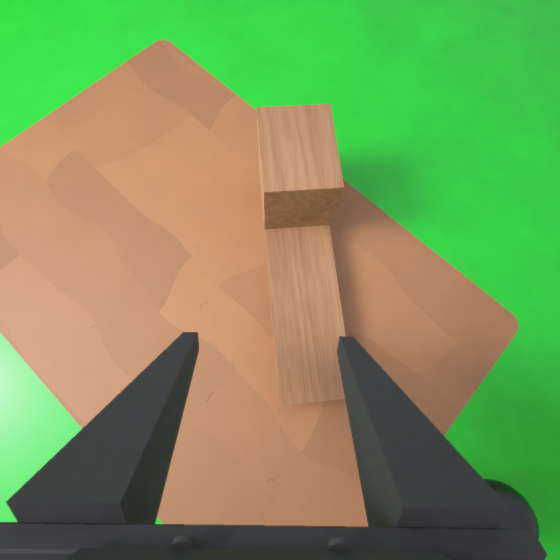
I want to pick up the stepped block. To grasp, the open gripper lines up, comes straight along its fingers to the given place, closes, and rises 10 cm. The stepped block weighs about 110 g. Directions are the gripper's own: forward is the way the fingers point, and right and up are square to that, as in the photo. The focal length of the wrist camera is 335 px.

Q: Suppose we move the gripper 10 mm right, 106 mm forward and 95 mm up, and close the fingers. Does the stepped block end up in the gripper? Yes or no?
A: Yes

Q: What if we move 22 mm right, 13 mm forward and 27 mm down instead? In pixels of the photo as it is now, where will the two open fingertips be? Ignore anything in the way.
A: (248, 367) and (368, 370)

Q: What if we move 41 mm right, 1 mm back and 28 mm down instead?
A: (285, 389) and (413, 392)
